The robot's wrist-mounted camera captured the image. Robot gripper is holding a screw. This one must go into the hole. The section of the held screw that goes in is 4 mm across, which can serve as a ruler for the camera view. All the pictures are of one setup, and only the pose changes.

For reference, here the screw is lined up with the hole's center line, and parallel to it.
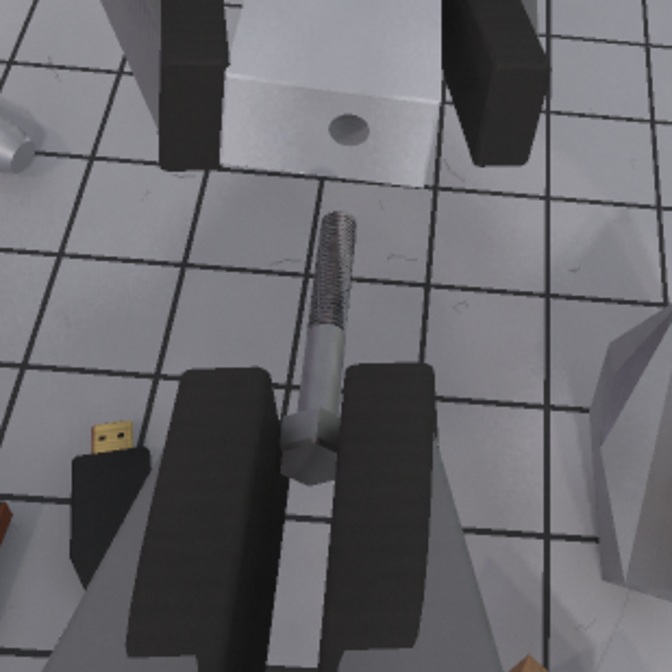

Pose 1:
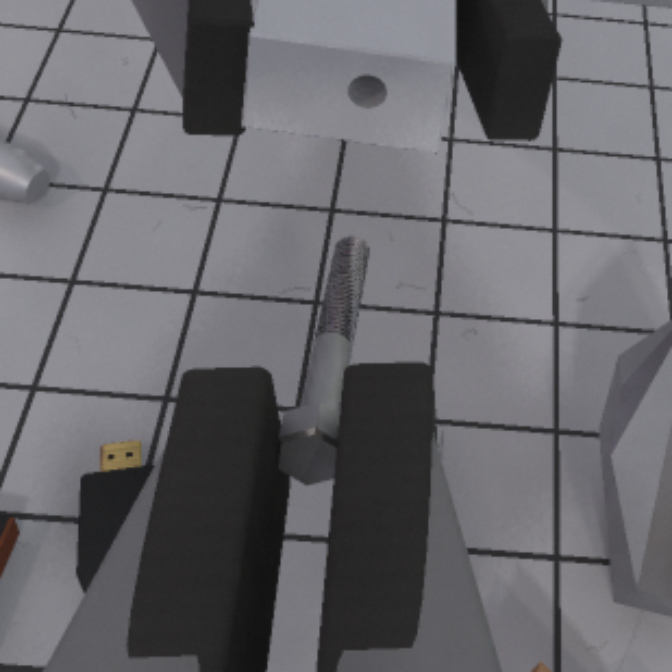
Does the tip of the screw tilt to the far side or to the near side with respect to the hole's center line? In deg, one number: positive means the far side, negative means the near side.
2.8
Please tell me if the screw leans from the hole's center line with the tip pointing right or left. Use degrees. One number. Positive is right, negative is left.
2.9
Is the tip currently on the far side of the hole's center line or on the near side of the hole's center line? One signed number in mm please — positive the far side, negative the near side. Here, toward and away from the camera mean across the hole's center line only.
6.4
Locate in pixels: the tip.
[352, 249]
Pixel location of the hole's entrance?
[367, 91]
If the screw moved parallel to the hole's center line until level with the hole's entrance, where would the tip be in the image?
[365, 133]
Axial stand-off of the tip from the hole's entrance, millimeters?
23.5 mm

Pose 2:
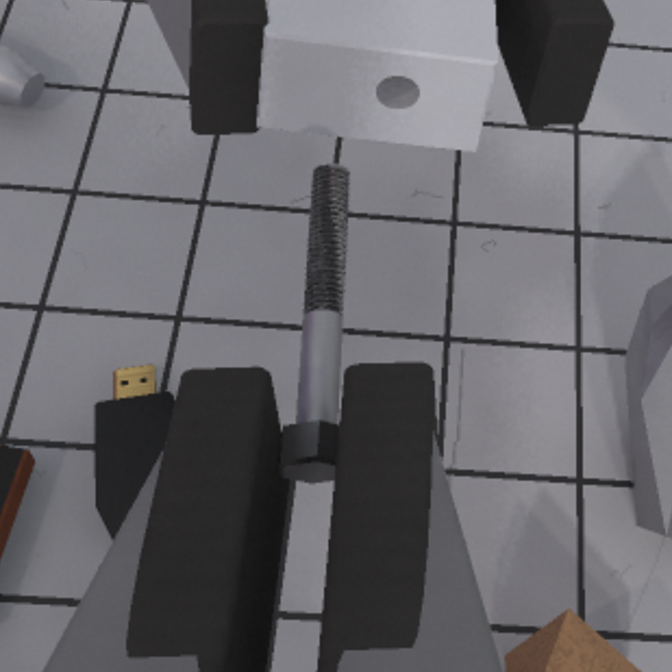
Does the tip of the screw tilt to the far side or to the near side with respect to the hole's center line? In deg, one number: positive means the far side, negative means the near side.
-13.6
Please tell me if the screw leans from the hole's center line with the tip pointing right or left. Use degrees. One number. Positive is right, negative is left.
-1.8
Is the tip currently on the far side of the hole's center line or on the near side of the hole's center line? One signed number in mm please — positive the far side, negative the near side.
1.8
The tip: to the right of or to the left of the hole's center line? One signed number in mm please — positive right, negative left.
-6.5
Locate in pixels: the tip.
[331, 172]
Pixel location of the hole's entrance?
[397, 92]
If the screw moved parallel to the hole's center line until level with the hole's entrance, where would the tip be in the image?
[338, 100]
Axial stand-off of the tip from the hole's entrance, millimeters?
11.5 mm

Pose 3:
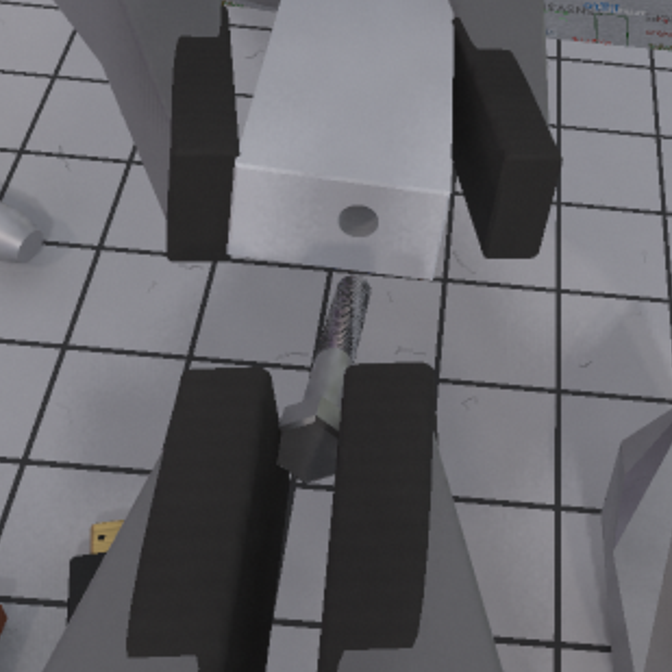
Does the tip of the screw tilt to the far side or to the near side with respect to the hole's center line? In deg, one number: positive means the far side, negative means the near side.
14.4
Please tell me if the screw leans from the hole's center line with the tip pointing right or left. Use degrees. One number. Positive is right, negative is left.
4.0
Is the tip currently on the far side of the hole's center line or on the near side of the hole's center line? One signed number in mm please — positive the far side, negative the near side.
1.5
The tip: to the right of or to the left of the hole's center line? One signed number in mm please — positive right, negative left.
0.4
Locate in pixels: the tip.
[353, 289]
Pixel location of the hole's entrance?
[358, 221]
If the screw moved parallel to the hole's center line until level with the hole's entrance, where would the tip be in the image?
[360, 231]
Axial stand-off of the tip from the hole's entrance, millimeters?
10.6 mm

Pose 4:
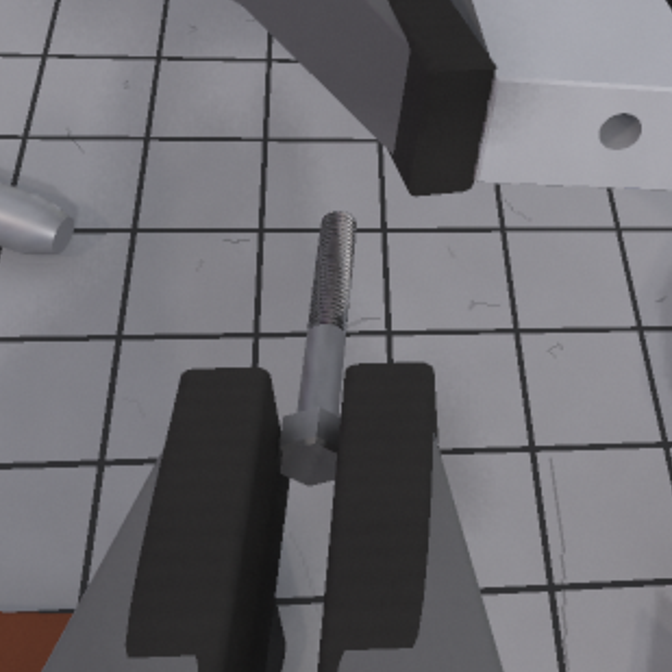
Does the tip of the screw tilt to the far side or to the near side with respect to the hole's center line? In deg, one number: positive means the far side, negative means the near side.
-1.7
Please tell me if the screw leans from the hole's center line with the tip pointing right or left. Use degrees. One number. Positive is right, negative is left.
8.3
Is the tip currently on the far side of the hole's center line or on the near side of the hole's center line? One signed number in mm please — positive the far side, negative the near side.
1.4
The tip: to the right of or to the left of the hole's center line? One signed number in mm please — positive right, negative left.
-32.8
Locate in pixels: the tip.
[338, 223]
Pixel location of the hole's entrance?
[620, 131]
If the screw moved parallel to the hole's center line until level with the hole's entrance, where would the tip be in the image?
[338, 216]
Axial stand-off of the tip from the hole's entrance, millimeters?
1.1 mm
